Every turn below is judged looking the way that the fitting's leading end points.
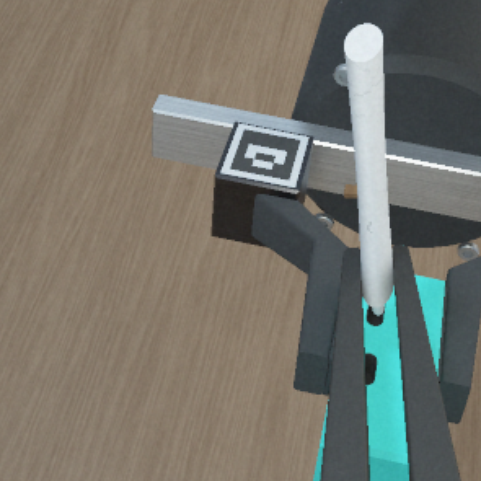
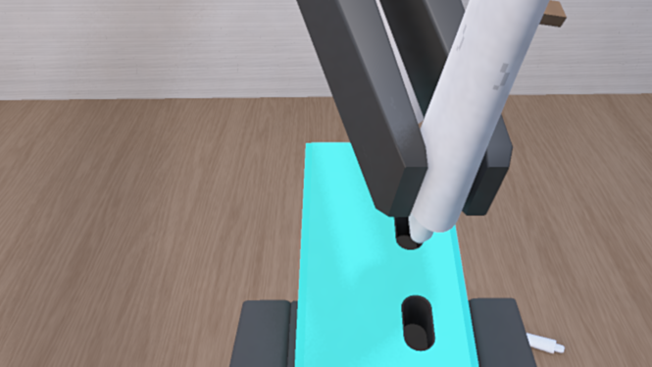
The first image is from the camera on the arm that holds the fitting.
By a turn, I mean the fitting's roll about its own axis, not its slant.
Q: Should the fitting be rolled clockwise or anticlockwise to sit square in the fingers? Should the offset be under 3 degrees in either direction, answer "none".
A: Anticlockwise
